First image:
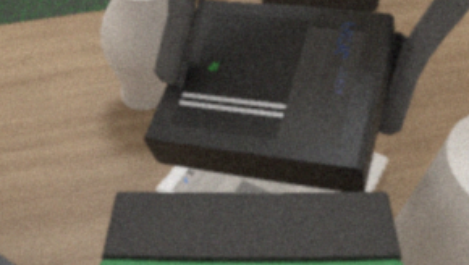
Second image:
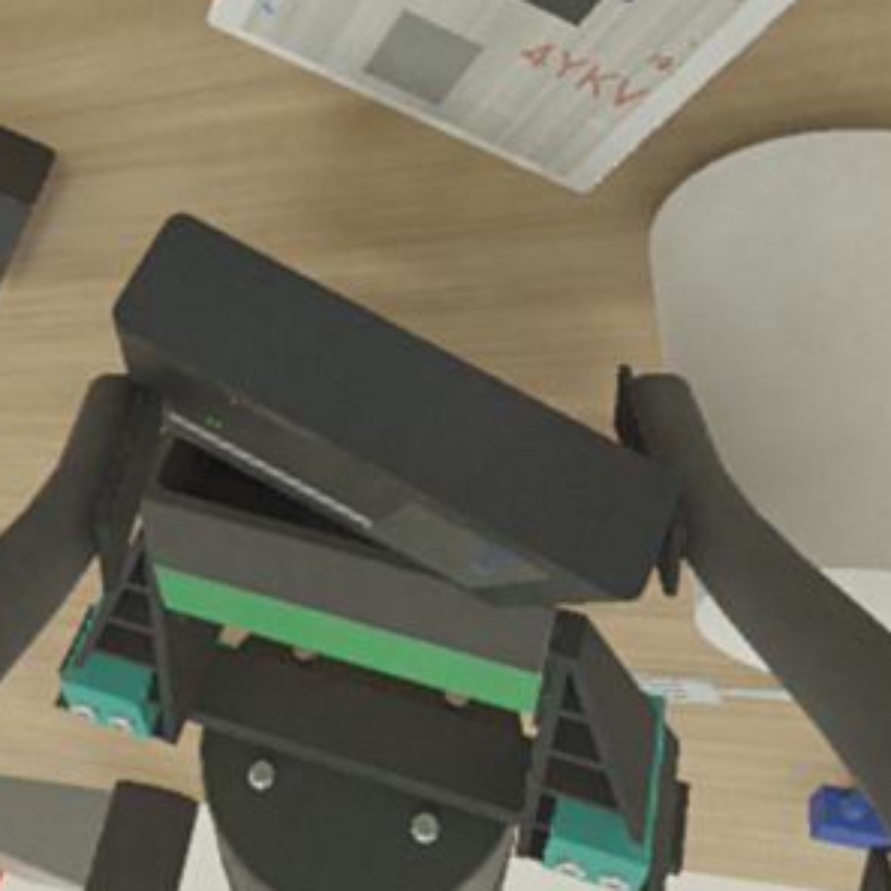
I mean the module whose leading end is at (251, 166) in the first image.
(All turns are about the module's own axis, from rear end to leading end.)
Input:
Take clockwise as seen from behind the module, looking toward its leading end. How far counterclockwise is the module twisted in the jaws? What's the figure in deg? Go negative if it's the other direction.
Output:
-27
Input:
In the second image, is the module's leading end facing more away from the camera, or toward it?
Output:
Away
